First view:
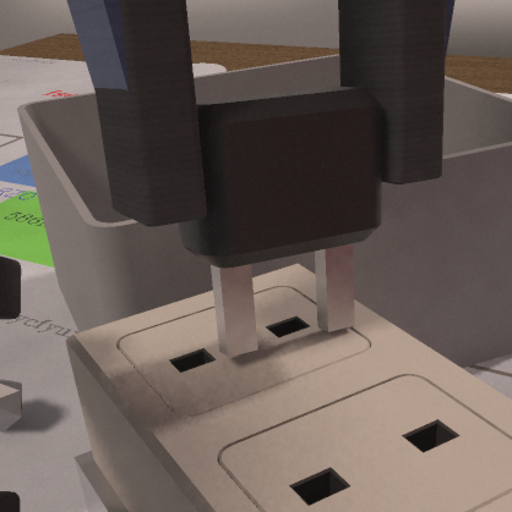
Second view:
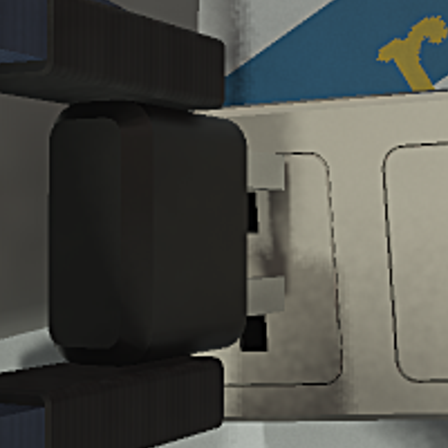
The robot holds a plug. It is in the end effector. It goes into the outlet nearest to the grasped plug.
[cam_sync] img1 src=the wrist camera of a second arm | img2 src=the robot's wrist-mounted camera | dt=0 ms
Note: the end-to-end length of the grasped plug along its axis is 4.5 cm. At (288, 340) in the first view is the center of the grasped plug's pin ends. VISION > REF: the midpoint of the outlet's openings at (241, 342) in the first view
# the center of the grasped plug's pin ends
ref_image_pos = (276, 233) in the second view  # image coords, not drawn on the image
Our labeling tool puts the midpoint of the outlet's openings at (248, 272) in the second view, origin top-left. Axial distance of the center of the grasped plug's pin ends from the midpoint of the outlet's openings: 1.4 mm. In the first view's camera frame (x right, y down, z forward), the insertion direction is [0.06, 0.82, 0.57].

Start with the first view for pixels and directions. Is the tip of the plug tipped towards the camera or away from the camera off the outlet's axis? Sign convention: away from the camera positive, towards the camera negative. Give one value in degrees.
-10
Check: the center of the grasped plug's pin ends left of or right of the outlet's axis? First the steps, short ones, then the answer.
Tip at (288, 340), outlet at (241, 342)
Gap along the axis ≈ 1.4 mm
Pushed straight in, it lands at (289, 346)
Its miss has a component of 47.4 px right
Scale that way ≈ 5.01 px/mm
Offset = 47.4 / 5.01 = 9.5 mm
=> Right
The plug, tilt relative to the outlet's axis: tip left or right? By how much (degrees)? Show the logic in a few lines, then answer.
Tip at (288, 340)
30 mm back along its center line: (279, 185)
If it were straight, that would be at (281, 193)
The difference has a component of 0.8 px left
At about 5.62 px/mm, that's 0.8 / 5.62 = 0.1 mm
Its back end leans asin(0.1 / 30) = 0° that way
=> 0°
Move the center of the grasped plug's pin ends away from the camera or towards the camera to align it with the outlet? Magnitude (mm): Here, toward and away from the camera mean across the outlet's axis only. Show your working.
The first view: tip at (288, 340), outlet at (241, 342)
The second view: tip at (276, 233), outlet at (248, 272)
Let g be the gap along the axis, d the offset away from the first view's camera, and s the offset to the right in the first view
s ≈ 9.5 mm
In the first view it looks -0.3 mm out along the axis: 0.86 g + 0.51 d - 0.02 s = -0.3
In the second view it looks -5.6 mm across the axis (down is positive): -0.63 d - 0.77 s = -5.6
Solving: g = 1.5 mm, d = -2.7 mm
=> Away, 2.7 mm
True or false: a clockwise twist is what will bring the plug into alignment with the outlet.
False
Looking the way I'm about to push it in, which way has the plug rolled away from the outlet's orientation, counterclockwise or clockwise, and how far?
Clockwise, 3°.
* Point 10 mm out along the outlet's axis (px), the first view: (237, 298)
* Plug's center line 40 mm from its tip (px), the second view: (113, 233)
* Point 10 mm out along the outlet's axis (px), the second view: (221, 278)
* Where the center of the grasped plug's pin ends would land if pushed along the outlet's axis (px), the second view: (279, 232)
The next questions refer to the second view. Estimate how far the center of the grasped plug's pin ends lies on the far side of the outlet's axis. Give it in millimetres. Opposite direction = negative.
-7.8
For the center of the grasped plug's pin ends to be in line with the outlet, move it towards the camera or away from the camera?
Away
